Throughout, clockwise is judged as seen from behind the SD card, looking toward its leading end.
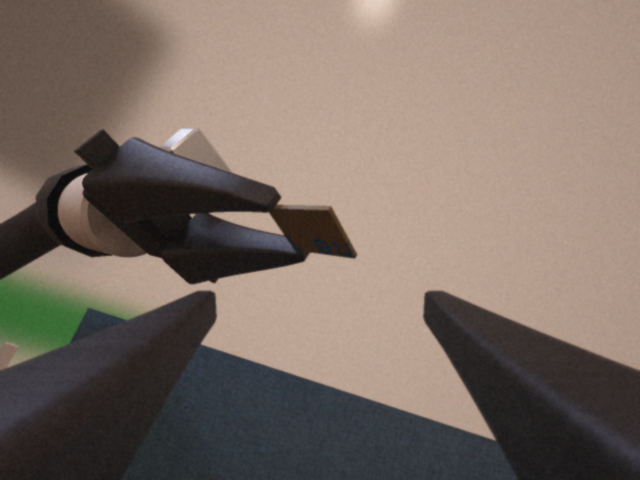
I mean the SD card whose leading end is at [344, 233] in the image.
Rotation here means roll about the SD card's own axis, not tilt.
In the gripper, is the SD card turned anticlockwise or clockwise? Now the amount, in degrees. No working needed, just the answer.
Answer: anticlockwise, 3°
